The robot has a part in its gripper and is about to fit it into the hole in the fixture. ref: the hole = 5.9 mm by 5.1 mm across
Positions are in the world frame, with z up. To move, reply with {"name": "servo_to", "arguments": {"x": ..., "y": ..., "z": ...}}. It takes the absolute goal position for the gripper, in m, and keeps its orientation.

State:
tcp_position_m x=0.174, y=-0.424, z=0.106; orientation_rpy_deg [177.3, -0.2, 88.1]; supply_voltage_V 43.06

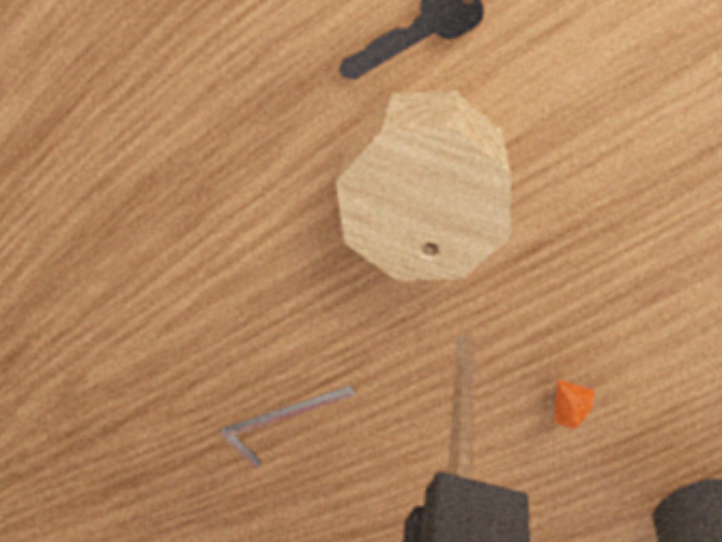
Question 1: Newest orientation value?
[177.3, -0.2, 88.1]
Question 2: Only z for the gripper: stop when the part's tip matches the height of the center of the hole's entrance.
{"name": "servo_to", "arguments": {"x": 0.174, "y": -0.424, "z": 0.069}}
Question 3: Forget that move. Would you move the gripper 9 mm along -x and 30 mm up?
{"name": "servo_to", "arguments": {"x": 0.165, "y": -0.424, "z": 0.136}}
